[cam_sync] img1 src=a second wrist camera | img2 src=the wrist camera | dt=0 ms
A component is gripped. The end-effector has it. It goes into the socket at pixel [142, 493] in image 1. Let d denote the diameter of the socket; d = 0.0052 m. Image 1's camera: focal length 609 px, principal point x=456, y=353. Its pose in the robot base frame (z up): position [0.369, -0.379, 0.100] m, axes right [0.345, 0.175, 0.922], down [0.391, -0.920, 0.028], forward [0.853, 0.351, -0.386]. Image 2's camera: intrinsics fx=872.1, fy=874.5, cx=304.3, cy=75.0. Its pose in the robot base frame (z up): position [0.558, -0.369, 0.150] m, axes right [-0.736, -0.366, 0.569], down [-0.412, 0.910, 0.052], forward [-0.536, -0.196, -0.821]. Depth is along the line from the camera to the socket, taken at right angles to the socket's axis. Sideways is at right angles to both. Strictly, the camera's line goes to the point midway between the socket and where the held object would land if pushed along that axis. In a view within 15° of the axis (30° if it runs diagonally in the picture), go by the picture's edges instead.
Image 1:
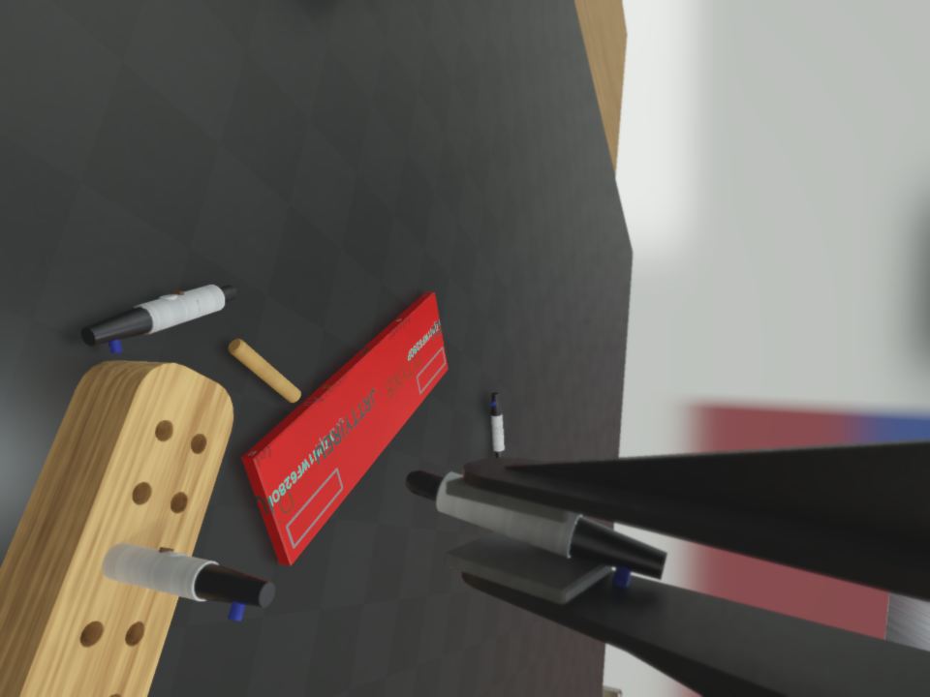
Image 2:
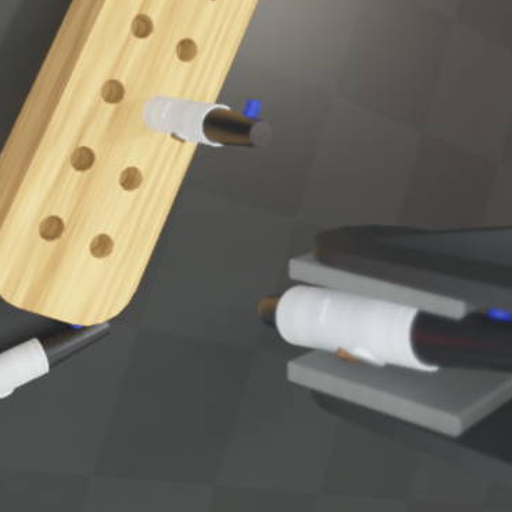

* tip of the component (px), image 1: x=409, y=479
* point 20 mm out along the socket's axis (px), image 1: x=208, y=504
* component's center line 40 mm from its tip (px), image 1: x=607, y=546
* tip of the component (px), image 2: x=266, y=310
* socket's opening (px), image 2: x=131, y=178
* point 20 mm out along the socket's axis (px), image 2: x=173, y=194
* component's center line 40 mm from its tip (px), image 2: x=468, y=339
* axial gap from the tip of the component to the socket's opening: 66 mm
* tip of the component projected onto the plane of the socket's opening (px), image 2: x=98, y=224
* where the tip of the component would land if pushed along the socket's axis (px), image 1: x=167, y=450
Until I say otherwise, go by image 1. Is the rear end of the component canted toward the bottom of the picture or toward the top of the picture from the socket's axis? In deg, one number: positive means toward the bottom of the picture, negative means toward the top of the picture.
+11
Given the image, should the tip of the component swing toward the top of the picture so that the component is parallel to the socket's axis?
no
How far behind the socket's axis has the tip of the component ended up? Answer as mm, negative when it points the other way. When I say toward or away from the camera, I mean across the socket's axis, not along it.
+4
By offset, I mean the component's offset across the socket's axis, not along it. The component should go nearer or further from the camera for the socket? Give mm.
Nearer, 4 mm.
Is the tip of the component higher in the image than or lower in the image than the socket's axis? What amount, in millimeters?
higher, 11 mm
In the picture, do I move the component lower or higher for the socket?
Move it lower in the picture.
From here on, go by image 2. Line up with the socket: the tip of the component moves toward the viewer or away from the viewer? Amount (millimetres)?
away, 2 mm
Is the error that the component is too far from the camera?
No
